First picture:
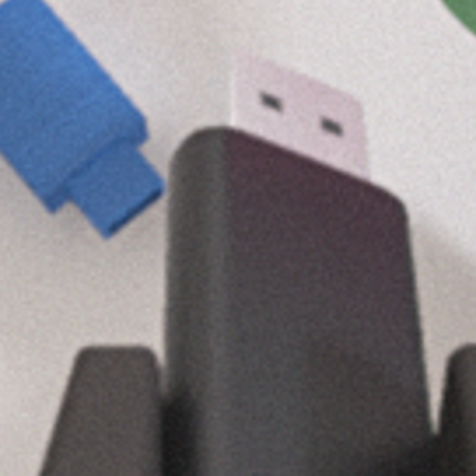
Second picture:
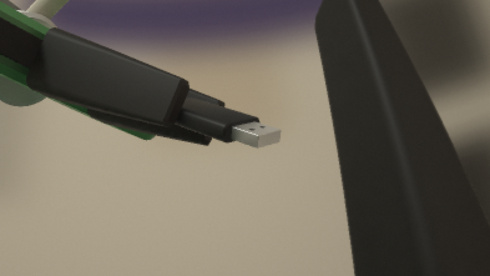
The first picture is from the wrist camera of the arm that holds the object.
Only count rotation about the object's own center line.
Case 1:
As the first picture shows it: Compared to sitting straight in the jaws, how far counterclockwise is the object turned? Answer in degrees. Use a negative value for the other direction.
-28

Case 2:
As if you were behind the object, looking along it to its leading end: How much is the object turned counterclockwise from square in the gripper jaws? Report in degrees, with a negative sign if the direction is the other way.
-28

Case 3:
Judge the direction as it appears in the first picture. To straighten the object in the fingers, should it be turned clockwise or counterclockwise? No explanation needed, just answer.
Counterclockwise

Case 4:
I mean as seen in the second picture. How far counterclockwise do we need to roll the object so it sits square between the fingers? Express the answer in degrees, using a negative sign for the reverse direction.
-28

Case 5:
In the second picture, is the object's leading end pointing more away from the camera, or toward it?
Toward
